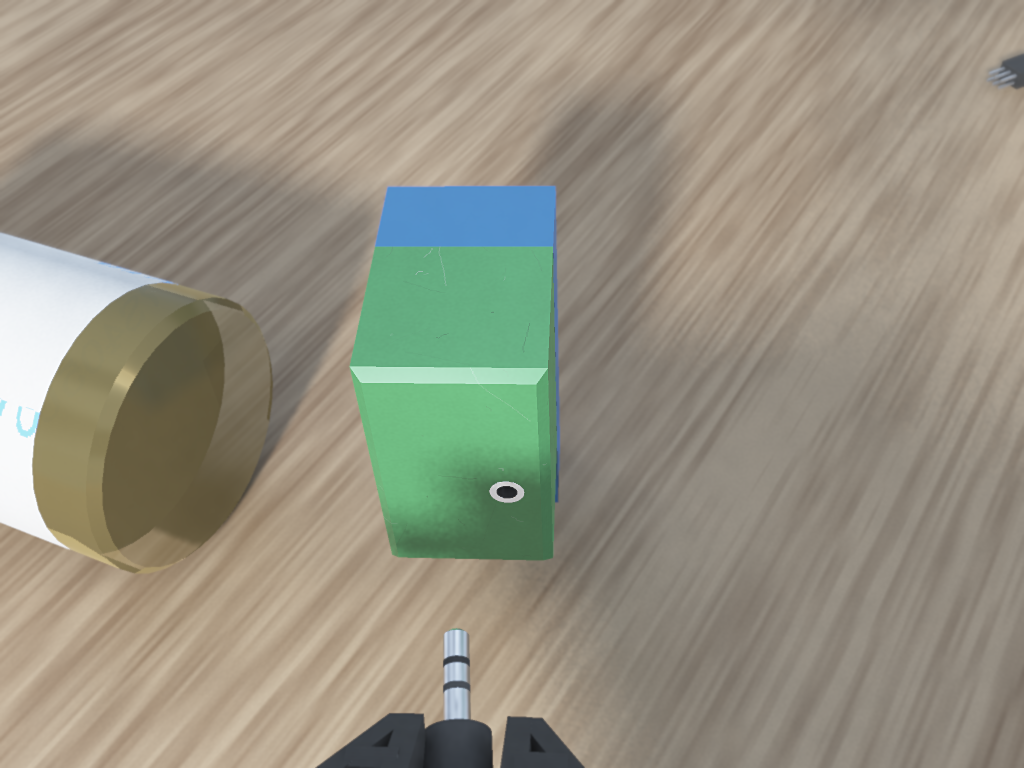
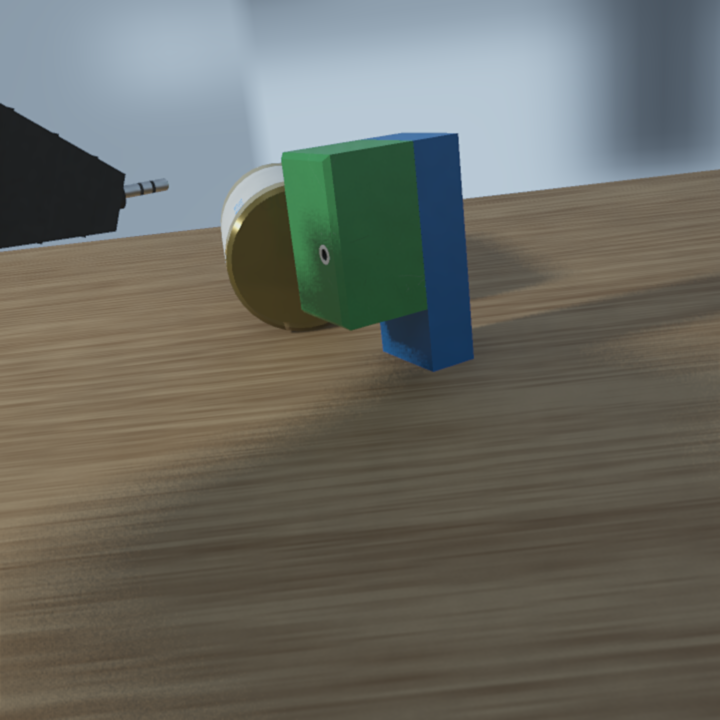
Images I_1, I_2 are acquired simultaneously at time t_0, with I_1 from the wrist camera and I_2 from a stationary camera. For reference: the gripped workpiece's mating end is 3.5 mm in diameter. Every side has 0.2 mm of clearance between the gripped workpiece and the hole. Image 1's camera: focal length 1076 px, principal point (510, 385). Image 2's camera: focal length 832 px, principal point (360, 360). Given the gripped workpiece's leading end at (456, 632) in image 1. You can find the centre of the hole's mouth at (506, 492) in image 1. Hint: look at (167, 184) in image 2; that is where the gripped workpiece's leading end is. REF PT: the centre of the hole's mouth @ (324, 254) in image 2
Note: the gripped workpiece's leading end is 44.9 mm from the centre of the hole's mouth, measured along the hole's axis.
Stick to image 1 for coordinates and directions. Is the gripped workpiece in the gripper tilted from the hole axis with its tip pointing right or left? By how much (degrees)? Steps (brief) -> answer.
Tip at (456, 632)
10 mm back along its center line: (456, 703)
If it were straight, that would be at (449, 703)
The difference has a component of 7.7 px right
At about 7.92 px/mm, that's 7.7 / 7.92 = 1.0 mm
Its rear end leans asin(1.0 / 10) = 6° that way, so its tip points left
Answer: 6 degrees left

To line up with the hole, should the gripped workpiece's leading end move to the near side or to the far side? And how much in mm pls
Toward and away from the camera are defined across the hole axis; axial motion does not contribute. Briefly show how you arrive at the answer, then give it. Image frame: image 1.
Image 1: tip at (456, 632), hole at (506, 492)
Image 2: tip at (167, 184), hole at (324, 254)
Let g be the gap along the axis, d the offset away from image 1's camera, and s the offset to the right in image 1
s ≈ -6.0 mm
In image 1 it looks 19.0 mm out along the axis: 0.8 g + 0.59 d + 0.01 s = 19.0
In image 2 it looks -29.0 mm across the axis (down is positive): 0.94 d + 0.33 s = -29.0
Solving: g = 45.0 mm, d = -28.7 mm
Answer: 28.7 mm to the far side

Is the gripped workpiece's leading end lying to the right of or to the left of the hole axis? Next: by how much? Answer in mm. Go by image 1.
6.0 mm left

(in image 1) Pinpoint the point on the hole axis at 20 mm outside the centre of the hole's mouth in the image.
(500, 588)

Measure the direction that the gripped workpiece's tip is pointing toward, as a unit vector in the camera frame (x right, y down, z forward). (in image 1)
[-0.04, -0.74, 0.67]

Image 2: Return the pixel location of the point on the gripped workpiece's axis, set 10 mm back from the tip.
(133, 190)

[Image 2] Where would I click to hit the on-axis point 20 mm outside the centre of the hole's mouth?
(266, 268)

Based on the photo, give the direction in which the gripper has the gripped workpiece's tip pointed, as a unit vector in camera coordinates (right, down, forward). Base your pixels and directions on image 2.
[0.80, -0.29, 0.53]

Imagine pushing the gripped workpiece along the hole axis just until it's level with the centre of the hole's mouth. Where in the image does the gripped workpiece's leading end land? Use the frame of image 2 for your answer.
(308, 160)

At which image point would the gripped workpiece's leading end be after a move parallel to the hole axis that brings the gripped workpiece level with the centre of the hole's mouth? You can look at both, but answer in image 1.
(480, 383)

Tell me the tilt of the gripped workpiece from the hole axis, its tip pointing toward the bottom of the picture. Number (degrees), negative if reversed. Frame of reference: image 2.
-1

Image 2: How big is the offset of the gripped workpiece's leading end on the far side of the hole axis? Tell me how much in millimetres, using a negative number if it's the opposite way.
-2.0

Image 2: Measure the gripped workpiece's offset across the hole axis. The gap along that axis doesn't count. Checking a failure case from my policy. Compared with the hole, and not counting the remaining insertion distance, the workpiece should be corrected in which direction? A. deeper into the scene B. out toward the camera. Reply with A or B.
A
